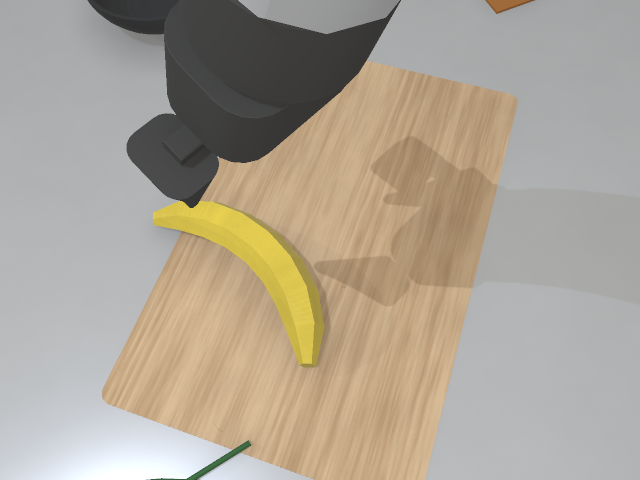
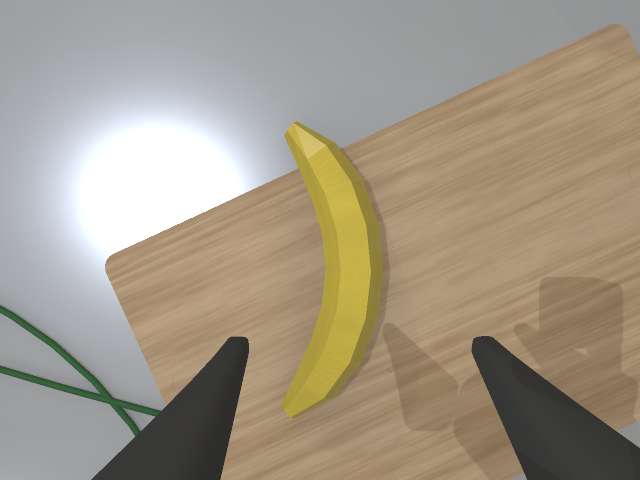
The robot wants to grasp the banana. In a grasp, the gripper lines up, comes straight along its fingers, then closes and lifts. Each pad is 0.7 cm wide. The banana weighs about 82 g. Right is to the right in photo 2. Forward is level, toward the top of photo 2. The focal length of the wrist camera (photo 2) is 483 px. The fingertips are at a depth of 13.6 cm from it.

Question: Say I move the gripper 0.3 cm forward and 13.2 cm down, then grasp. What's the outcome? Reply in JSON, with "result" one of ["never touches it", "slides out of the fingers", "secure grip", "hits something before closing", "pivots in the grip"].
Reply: {"result": "secure grip"}

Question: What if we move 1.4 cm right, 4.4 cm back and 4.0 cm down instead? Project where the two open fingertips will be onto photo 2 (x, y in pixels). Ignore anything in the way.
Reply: [304, 445] and [478, 445]

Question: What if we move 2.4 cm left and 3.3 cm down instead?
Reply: [195, 325] and [374, 325]
